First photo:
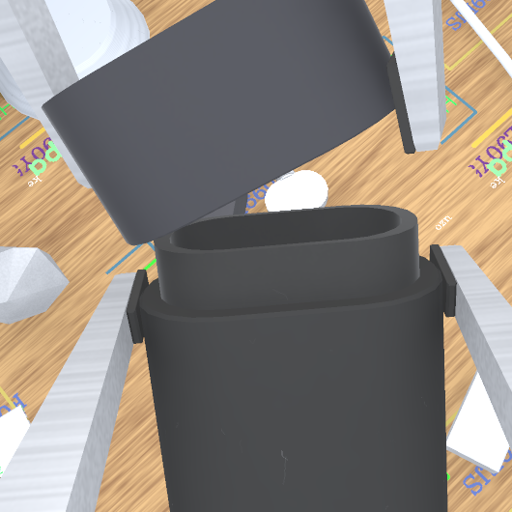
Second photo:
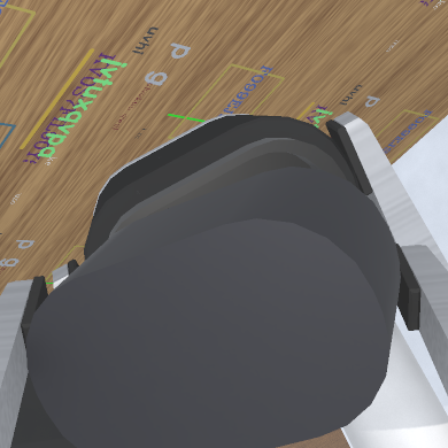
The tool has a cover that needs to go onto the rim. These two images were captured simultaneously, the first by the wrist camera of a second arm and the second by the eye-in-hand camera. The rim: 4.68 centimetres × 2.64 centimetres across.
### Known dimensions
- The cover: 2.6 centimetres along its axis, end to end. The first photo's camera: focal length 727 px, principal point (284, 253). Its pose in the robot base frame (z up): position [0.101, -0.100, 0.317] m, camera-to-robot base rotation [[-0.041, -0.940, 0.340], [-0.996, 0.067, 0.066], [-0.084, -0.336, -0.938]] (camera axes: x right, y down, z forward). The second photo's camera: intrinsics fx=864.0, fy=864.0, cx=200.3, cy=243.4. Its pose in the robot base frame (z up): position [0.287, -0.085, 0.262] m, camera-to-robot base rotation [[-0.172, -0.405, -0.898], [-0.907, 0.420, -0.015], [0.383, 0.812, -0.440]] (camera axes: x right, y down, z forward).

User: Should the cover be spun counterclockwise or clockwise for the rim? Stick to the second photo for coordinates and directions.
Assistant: Counterclockwise
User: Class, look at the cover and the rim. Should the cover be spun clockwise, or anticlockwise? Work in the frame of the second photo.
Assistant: anticlockwise
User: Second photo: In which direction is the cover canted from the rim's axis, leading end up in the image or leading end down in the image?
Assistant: Up
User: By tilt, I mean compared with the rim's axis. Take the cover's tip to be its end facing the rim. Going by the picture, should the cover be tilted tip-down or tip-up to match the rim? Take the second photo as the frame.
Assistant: tip-down
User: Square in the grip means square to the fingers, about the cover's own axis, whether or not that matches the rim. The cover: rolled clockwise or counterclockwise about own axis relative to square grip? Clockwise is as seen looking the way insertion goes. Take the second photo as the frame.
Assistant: Counterclockwise
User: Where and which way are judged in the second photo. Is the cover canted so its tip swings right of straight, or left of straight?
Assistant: Right
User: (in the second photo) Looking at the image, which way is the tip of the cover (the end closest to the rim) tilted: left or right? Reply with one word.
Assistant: right
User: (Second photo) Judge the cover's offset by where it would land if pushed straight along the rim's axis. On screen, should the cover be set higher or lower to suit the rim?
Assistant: higher
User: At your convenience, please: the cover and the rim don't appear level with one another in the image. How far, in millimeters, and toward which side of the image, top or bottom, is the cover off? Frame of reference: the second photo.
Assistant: Toward the bottom, 5 mm
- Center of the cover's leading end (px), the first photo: (264, 166)
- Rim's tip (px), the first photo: (285, 226)
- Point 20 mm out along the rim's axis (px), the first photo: (275, 113)
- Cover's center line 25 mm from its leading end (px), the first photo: (188, 29)
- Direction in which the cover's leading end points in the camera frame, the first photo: [0.48, 0.84, 0.26]
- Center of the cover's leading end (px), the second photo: (238, 285)
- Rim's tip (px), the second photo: (231, 244)
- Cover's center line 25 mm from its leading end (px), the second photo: (197, 354)
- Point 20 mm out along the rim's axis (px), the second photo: (247, 263)
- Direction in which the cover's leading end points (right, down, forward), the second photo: [0.27, -0.34, 0.90]
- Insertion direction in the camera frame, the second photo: [-0.09, -0.15, 0.98]
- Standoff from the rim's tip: 12 mm
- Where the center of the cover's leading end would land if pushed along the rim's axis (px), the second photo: (229, 272)
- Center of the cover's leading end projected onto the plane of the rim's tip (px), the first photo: (270, 234)
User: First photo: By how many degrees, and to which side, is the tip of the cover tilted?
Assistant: 24° to the right
